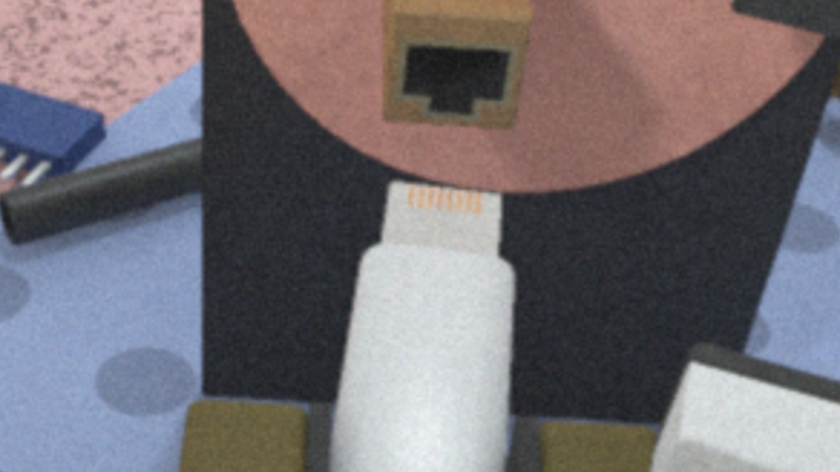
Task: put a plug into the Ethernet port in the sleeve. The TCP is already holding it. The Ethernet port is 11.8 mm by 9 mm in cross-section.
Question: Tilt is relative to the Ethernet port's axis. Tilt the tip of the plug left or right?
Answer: Left
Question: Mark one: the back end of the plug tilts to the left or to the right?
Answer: left
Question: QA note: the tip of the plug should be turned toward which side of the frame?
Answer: Left
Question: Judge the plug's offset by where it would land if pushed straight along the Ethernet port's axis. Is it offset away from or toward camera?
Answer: Away
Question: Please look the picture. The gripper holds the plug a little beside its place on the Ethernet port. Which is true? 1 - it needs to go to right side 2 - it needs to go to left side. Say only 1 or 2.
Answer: 1
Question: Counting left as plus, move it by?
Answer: -2.3 mm
